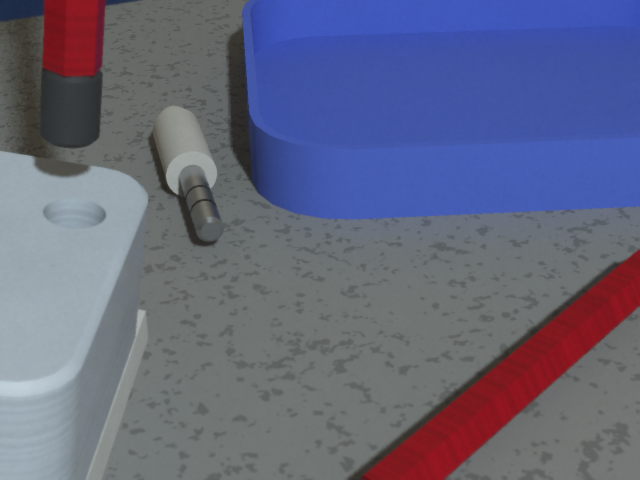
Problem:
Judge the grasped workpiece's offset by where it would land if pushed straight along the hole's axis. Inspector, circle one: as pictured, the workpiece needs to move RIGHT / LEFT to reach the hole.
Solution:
Right
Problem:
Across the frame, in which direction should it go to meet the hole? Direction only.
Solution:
right
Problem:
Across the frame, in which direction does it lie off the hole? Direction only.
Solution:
left
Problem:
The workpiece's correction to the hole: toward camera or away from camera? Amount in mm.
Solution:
Toward camera, 4.5 mm.
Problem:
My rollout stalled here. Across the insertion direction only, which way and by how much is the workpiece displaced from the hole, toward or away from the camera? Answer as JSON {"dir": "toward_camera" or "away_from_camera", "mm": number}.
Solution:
{"dir": "away_from_camera", "mm": 4.5}
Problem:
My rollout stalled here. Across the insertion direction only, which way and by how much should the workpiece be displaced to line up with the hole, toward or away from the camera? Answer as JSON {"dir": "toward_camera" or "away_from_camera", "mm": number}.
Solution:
{"dir": "toward_camera", "mm": 4.5}
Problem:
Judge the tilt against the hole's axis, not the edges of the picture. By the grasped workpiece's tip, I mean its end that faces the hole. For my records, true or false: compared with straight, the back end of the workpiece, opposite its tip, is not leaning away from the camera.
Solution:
False
